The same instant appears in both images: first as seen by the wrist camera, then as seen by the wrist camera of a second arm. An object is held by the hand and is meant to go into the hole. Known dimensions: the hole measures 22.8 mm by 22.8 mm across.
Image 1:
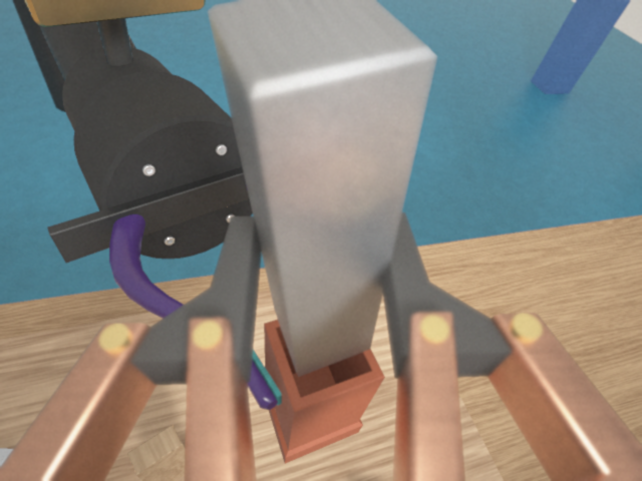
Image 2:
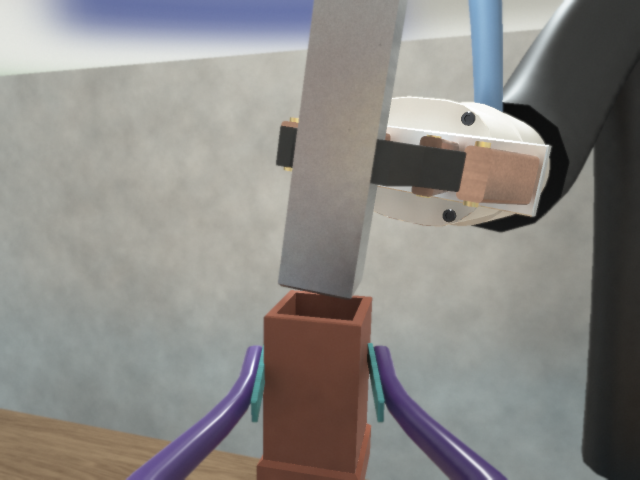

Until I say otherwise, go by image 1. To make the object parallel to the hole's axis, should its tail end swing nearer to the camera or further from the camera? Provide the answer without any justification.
further
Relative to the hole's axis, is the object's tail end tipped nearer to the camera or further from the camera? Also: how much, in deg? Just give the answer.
nearer, 4°
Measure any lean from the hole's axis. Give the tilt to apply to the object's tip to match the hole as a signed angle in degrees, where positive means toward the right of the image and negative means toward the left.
-6°
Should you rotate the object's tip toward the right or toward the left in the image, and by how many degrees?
Toward the left, 6°
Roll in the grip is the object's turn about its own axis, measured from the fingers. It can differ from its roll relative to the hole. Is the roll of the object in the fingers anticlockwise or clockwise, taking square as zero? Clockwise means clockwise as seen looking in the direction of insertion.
anticlockwise
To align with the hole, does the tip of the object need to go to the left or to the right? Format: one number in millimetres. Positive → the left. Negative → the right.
-1.8
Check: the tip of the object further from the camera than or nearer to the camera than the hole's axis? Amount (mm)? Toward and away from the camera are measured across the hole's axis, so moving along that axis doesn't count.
further, 2.0 mm
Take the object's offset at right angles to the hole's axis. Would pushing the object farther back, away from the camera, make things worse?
Yes
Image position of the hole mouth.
[322, 348]
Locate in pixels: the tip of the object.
[320, 330]
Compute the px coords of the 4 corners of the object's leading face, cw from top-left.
[278, 313], [338, 292], [365, 348], [300, 373]
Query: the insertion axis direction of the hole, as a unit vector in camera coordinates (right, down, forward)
[-0.10, 0.64, 0.76]
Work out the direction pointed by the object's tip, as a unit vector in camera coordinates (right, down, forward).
[0.01, 0.61, 0.79]
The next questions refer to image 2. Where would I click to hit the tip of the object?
[321, 284]
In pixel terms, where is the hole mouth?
[321, 305]
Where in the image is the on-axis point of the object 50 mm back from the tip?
[346, 116]
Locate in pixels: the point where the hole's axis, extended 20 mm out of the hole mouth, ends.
[323, 242]
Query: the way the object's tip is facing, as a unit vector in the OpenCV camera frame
[-0.14, 0.97, 0.20]
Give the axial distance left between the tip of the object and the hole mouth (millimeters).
7.5 mm
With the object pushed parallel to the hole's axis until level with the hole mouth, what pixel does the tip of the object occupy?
[321, 308]
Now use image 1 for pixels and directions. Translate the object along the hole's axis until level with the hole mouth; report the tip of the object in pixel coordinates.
[318, 341]
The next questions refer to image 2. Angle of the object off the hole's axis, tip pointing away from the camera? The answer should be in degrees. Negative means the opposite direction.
1
